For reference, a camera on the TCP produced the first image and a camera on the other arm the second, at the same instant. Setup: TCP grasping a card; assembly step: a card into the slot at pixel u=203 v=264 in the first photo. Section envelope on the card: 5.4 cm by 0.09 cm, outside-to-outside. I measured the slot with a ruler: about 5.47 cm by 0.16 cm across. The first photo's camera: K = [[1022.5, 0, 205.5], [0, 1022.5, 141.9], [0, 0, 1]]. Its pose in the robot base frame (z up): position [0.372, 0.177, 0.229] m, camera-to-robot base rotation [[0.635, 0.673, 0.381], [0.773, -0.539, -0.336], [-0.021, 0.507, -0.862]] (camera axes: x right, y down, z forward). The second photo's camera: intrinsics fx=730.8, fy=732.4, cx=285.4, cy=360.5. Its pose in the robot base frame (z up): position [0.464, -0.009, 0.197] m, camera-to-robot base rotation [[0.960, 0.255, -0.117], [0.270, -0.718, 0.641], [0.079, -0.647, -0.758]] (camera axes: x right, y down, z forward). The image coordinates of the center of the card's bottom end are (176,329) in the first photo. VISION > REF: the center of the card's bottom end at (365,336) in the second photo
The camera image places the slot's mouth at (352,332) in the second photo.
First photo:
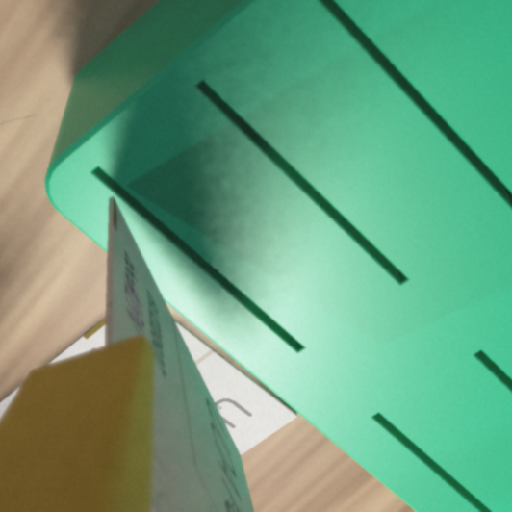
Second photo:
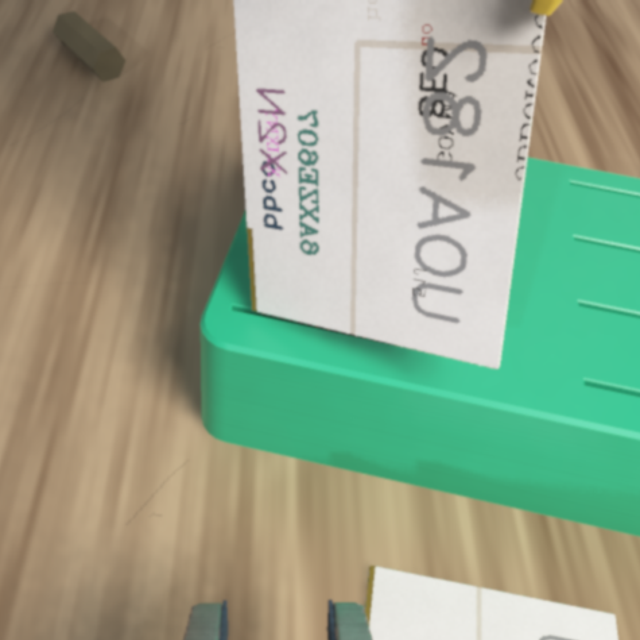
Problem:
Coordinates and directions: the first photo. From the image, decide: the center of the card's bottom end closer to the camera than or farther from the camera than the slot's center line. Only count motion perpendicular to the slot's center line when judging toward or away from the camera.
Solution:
farther
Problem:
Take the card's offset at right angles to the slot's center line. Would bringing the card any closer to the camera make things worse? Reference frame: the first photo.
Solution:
No
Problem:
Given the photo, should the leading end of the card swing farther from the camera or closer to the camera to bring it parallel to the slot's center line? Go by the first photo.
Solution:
closer
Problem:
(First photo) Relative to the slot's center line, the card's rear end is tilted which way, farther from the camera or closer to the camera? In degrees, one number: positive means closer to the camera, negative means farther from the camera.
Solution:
20
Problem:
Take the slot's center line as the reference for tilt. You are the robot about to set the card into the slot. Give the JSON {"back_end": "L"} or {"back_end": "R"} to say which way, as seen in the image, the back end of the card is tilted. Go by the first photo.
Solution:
{"back_end": "R"}
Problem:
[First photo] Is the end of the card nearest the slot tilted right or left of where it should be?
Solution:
left
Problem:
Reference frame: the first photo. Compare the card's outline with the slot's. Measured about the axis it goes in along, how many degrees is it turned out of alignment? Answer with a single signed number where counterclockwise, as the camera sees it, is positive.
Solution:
-19 degrees
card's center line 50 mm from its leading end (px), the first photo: (198,470)
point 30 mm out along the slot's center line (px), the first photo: (199,381)
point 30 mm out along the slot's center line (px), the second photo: (376,223)
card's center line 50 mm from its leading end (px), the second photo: (372,72)
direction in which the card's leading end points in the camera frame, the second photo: [0.03, 0.87, 0.50]
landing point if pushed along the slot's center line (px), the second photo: (358,364)
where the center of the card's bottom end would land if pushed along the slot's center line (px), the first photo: (178,298)
